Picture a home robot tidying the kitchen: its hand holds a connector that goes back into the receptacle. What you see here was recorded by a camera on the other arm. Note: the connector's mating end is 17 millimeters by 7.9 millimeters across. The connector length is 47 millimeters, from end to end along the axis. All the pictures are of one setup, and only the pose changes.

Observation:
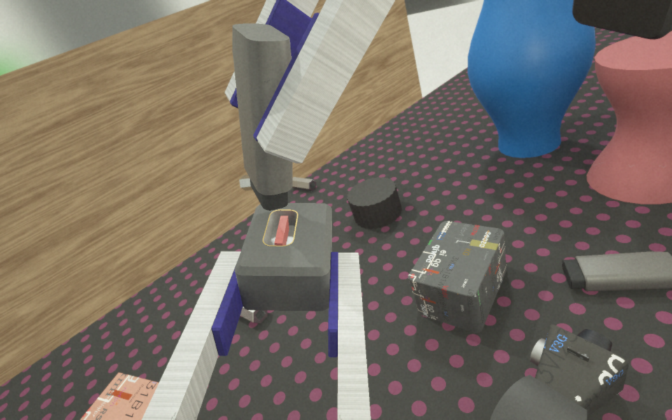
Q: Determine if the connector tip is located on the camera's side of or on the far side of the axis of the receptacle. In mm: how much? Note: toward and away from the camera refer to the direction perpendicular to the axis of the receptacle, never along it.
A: Far side, 8 mm

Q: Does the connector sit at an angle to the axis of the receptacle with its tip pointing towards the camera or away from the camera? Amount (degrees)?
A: Away, 3 degrees

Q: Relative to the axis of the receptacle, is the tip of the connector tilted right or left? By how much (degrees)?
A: Left, 3 degrees

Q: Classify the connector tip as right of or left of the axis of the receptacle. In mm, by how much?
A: Left, 3 mm

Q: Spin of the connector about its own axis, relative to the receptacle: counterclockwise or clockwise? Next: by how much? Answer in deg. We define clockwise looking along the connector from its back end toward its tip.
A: Counterclockwise, 28 degrees

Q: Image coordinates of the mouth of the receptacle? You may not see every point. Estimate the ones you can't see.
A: (281, 226)

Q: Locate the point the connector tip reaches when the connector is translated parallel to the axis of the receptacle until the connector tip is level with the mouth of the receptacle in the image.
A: (271, 213)

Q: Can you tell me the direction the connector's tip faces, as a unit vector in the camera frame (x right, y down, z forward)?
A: [-0.07, 0.79, 0.61]

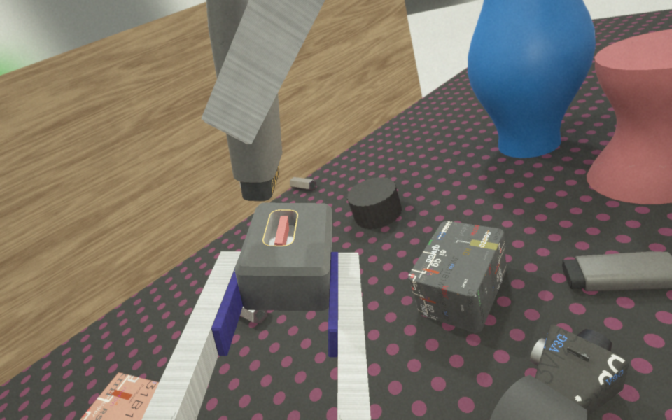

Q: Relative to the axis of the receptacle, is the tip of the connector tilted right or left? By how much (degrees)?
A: Left, 1 degree

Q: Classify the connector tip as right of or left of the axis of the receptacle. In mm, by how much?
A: Left, 4 mm

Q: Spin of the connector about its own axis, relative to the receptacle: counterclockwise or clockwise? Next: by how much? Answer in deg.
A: Clockwise, 1 degree

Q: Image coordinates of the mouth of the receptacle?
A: (281, 226)

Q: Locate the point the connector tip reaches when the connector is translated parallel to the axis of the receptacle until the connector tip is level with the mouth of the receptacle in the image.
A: (267, 228)

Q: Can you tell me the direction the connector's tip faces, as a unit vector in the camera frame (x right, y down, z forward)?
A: [-0.02, 0.82, 0.57]

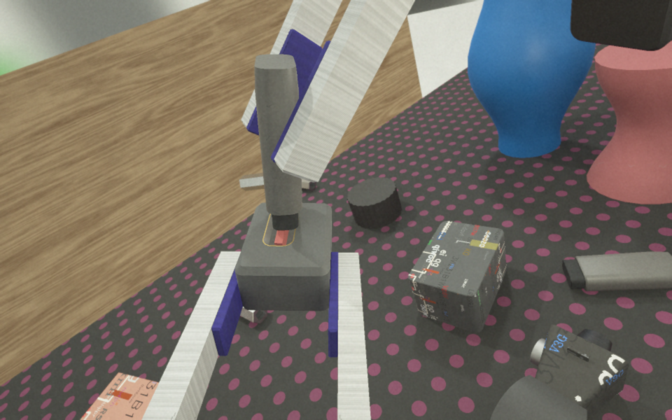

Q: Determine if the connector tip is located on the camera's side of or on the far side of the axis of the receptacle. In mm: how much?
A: Far side, 5 mm

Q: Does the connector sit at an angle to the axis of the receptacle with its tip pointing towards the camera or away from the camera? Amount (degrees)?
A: Towards, 1 degree

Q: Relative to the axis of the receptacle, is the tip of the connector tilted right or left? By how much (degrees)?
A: Left, 2 degrees

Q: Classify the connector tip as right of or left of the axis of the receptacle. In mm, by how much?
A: Right, 2 mm

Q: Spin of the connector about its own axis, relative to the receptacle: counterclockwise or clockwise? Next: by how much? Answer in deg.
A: Counterclockwise, 10 degrees

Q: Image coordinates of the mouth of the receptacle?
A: (281, 226)

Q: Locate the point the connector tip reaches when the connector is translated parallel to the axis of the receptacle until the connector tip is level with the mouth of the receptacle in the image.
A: (285, 216)

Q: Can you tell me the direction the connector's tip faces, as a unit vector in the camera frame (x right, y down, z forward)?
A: [-0.03, 0.84, 0.55]

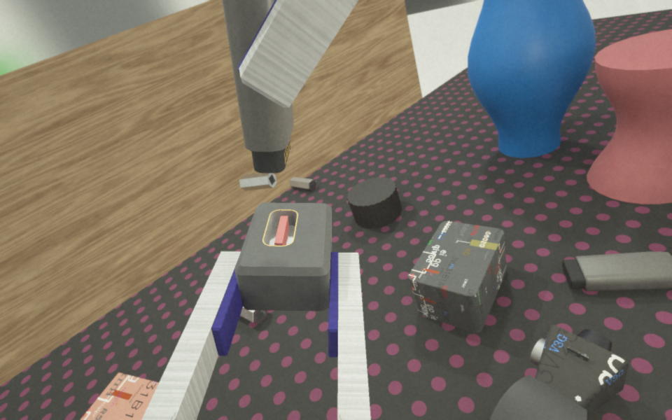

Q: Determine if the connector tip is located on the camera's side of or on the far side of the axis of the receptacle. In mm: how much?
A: 0 mm

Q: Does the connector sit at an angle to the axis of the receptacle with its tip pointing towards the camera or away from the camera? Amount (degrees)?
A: 0 degrees

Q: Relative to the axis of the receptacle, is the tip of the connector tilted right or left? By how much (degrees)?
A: 0 degrees

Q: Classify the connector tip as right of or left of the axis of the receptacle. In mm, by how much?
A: 0 mm

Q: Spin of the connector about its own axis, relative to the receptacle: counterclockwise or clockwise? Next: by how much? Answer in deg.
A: 0 degrees

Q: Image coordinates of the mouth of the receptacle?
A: (281, 226)

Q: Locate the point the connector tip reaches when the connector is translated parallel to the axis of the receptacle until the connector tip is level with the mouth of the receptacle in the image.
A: (280, 226)

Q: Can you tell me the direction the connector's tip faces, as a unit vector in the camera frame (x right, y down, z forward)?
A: [0.00, 0.82, 0.57]

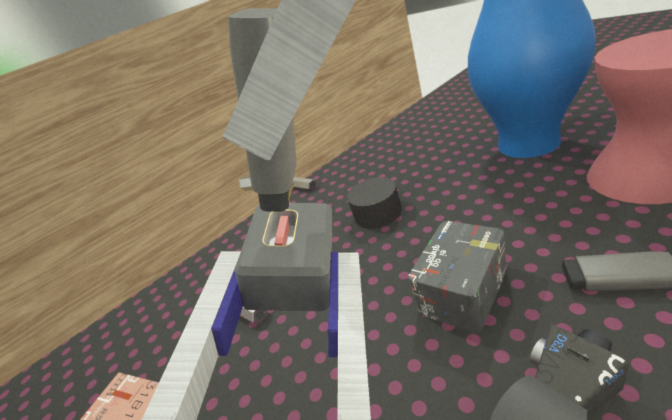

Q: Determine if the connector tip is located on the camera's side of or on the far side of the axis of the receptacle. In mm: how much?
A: 0 mm

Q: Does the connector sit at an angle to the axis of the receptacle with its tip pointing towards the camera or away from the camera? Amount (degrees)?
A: 0 degrees

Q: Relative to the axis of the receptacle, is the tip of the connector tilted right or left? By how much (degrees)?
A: 0 degrees

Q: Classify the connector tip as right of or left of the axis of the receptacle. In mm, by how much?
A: 0 mm

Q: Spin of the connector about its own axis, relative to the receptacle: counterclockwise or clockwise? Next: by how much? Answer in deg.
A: 0 degrees

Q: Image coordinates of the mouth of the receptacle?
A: (281, 226)

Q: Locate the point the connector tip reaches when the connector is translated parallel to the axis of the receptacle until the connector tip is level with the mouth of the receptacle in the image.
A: (281, 226)

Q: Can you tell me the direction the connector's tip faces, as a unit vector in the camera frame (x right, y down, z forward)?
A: [0.00, 0.82, 0.57]
